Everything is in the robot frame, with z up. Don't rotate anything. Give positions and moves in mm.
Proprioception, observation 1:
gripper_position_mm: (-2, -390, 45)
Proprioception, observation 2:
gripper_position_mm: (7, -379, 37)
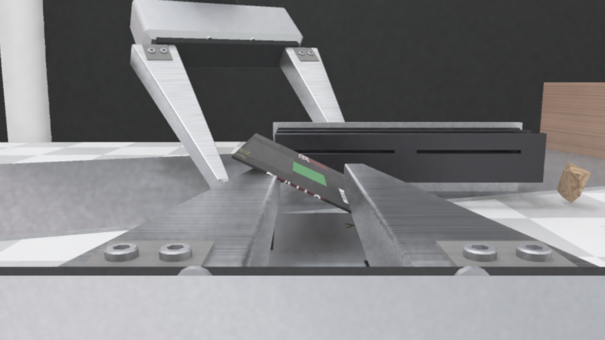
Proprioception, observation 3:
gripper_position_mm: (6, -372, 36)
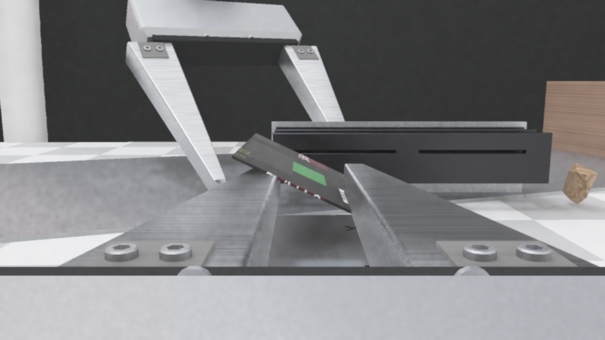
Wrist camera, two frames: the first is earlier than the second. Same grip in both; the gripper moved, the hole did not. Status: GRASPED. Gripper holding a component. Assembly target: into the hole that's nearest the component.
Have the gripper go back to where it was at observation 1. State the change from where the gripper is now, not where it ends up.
(-8, -18, 9)
